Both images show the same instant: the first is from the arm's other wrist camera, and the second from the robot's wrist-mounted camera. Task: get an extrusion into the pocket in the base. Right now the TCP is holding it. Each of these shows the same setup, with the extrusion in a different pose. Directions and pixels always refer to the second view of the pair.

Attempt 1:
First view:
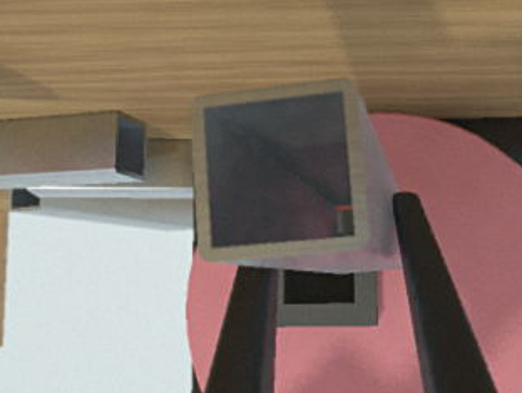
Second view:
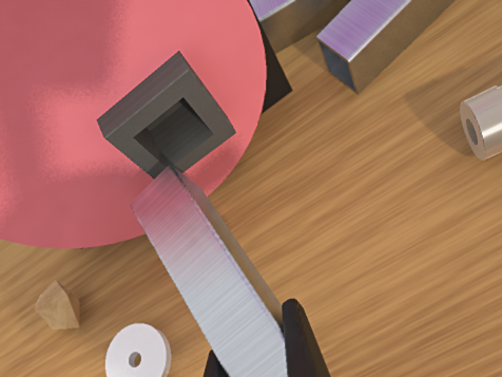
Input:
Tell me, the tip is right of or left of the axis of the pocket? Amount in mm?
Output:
11.5 mm left
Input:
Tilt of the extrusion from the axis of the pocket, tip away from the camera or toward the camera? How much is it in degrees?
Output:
3° away
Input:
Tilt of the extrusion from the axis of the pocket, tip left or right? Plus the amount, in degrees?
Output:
6° left
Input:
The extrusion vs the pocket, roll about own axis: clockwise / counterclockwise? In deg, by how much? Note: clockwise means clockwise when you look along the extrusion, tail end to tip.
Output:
4° counterclockwise
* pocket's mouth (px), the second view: [175, 135]

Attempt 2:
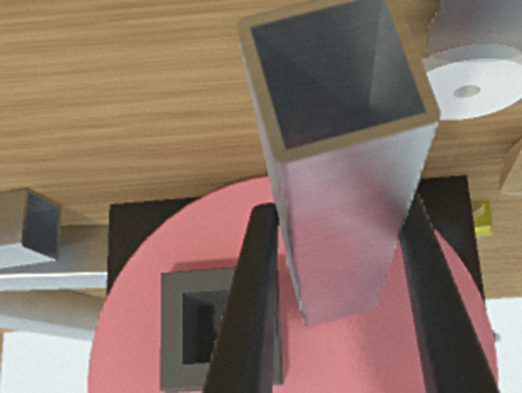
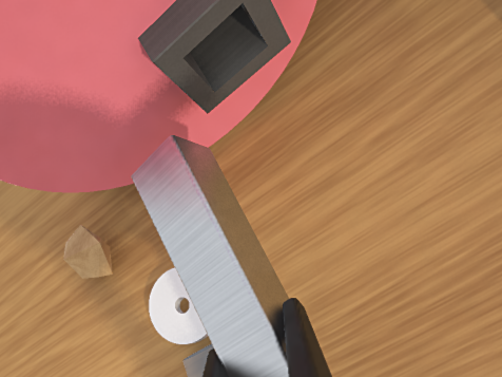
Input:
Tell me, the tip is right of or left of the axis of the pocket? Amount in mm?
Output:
31.1 mm left
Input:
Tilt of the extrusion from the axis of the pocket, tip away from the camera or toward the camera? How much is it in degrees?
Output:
0°
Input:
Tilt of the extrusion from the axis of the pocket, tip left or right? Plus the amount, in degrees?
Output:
3° right
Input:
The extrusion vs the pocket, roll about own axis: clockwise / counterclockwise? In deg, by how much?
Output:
12° counterclockwise
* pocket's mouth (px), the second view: [227, 51]

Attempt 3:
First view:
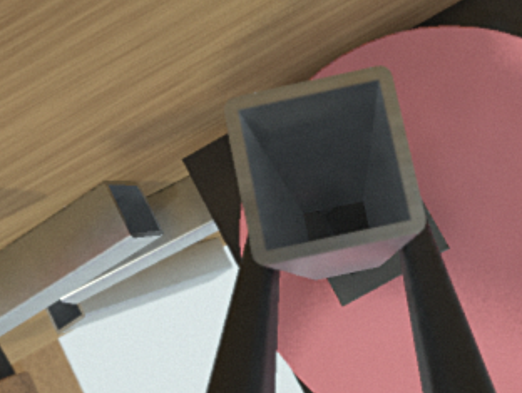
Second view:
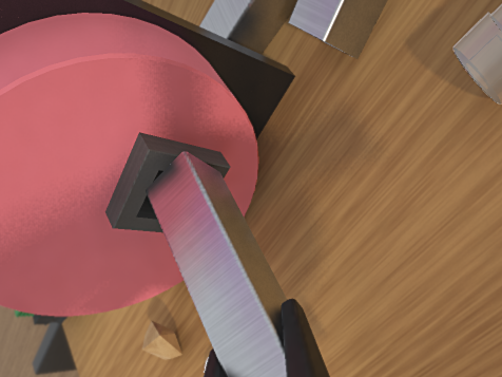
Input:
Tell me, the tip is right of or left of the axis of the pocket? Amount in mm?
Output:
6.2 mm right
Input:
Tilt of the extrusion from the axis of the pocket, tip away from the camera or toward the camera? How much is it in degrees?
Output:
3° toward
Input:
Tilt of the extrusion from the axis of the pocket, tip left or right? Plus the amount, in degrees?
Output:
4° right
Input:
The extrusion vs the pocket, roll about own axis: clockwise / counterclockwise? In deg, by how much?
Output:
17° clockwise
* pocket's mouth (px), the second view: [172, 198]

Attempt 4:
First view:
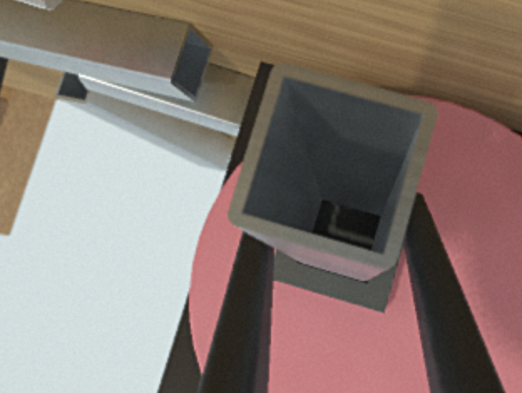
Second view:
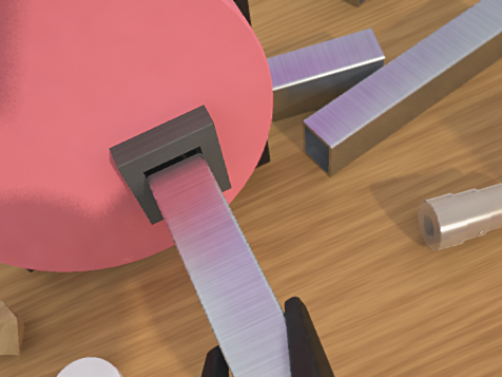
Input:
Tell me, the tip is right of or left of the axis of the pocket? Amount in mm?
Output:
0.1 mm left
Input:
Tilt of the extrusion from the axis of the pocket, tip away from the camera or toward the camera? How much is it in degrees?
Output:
0°
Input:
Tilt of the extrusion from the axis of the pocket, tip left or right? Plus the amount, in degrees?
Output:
0°
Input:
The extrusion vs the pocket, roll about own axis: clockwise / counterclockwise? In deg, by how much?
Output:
0°
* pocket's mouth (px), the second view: [180, 179]

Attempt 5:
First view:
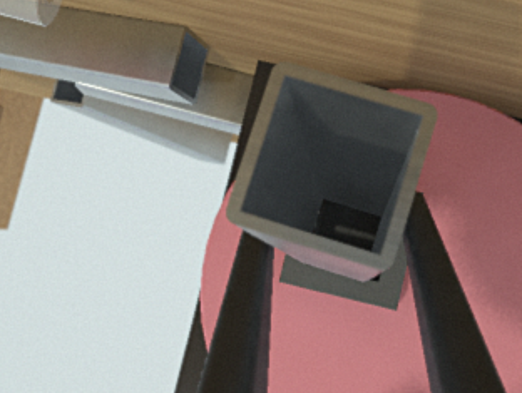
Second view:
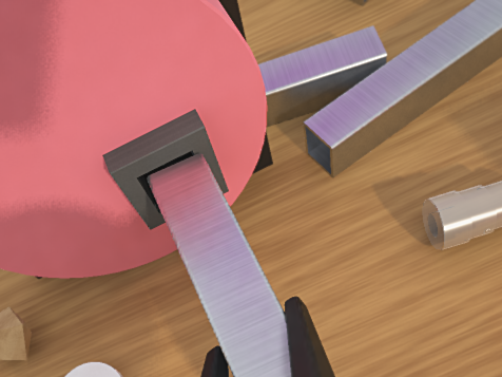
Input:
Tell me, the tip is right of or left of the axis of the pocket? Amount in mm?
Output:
2.1 mm right
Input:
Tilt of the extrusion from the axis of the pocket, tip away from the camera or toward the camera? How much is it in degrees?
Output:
2° toward
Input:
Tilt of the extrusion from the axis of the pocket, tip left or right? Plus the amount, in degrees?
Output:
1° left
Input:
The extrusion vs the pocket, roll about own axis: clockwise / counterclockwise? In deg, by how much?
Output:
4° clockwise
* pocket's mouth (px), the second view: [174, 183]

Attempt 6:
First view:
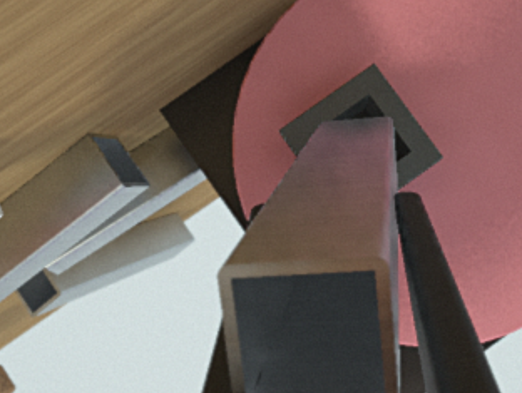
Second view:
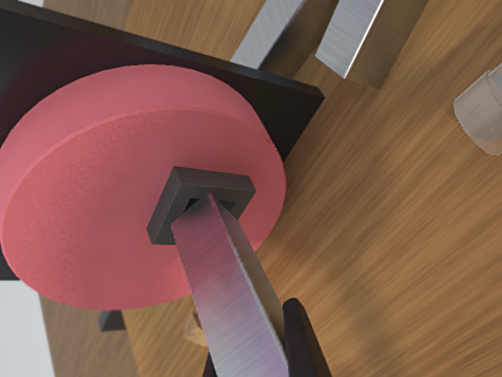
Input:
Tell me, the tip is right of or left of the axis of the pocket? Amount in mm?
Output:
0.2 mm left
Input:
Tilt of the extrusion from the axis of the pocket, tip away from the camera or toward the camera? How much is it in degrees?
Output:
20° away
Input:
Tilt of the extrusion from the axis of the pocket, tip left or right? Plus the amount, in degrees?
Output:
0°
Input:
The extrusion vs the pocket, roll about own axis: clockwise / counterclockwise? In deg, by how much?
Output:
31° clockwise
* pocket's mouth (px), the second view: [203, 218]
